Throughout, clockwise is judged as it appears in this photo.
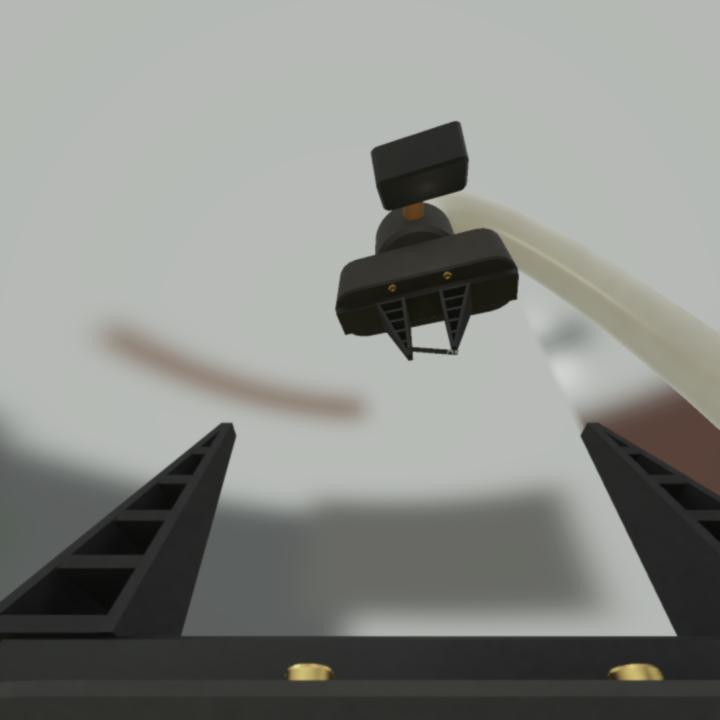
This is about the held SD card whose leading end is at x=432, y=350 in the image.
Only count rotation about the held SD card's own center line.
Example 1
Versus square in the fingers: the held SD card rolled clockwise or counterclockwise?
clockwise
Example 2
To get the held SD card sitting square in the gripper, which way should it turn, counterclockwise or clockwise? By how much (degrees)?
15° counterclockwise
